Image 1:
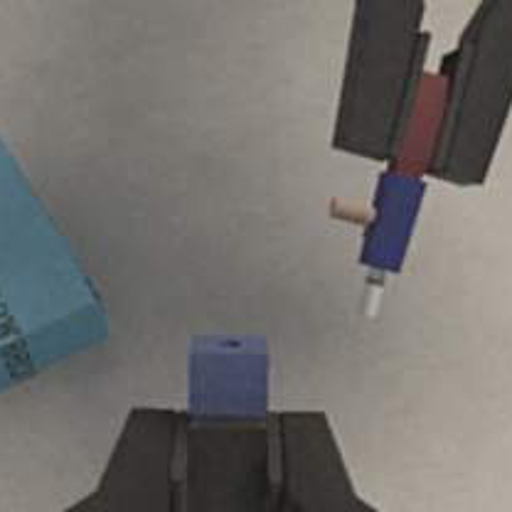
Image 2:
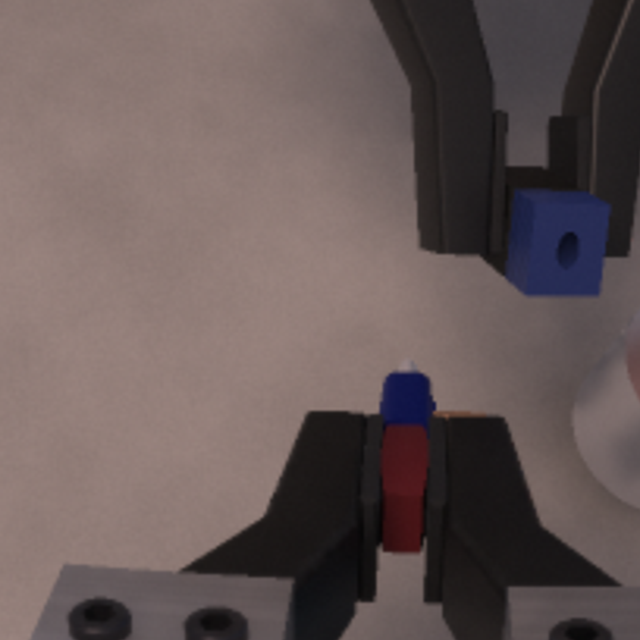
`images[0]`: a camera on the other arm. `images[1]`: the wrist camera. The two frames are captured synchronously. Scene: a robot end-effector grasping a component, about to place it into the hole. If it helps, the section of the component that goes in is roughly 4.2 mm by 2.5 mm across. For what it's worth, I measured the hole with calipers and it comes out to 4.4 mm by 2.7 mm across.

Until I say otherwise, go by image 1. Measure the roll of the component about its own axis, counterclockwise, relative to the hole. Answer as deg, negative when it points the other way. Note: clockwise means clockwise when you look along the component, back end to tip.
4
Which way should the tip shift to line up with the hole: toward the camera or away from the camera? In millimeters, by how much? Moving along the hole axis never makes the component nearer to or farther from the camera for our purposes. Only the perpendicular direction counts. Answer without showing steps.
toward, 16 mm
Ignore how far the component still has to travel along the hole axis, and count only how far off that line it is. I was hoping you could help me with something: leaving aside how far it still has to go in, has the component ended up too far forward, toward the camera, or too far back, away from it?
back
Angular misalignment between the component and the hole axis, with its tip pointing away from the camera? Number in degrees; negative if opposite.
-6
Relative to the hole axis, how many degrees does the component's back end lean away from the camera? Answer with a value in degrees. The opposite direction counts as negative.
6
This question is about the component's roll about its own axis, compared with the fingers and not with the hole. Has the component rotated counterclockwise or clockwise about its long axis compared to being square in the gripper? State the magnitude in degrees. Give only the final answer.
0°
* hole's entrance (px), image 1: (229,343)
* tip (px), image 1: (365,314)
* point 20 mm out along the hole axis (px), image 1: (232,175)
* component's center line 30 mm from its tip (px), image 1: (424,97)
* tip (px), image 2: (407,375)
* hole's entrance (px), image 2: (568,250)
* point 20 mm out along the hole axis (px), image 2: (638,299)
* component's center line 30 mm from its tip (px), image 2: (403,507)
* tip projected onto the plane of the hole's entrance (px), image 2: (404,372)
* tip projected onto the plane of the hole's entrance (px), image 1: (365,323)
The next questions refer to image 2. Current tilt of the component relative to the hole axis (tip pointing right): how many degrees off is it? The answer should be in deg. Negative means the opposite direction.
15
